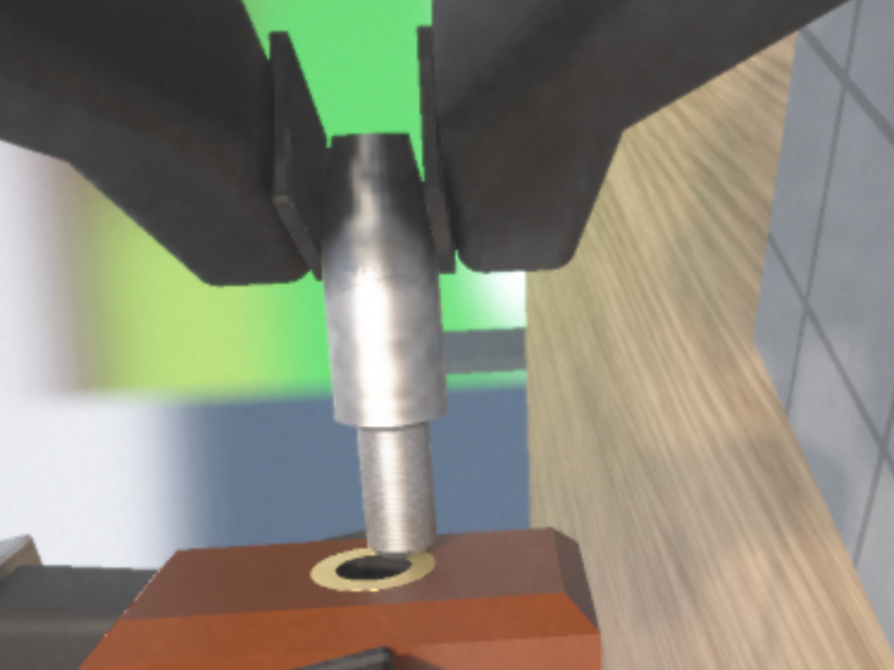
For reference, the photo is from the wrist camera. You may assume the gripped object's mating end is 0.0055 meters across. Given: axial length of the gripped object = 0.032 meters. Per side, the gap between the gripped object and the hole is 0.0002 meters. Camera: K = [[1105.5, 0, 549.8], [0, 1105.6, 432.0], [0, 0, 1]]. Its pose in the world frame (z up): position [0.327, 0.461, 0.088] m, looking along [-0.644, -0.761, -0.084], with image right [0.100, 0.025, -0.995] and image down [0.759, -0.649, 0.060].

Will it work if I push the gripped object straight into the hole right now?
Not yet. Shift the gripped object 2.4 mm to the left and 2.3 mm nearer to the camera. Then guide it straight in.
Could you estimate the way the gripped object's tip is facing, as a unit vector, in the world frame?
[0.59, -0.81, -0.01]
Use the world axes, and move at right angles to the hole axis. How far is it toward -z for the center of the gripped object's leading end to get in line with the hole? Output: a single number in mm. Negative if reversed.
-2.2
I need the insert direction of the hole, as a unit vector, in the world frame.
[0.59, -0.81, -0.01]
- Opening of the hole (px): (373, 567)
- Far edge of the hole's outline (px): (373, 555)
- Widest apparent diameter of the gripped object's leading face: 49 px
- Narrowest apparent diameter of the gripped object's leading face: 16 px
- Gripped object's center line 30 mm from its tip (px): (372, 157)
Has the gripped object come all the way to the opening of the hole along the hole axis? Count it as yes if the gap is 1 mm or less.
Yes
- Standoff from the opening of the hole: 0.4 mm
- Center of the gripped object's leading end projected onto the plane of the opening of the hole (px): (403, 554)
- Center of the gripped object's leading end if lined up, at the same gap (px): (373, 563)
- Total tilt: 0°
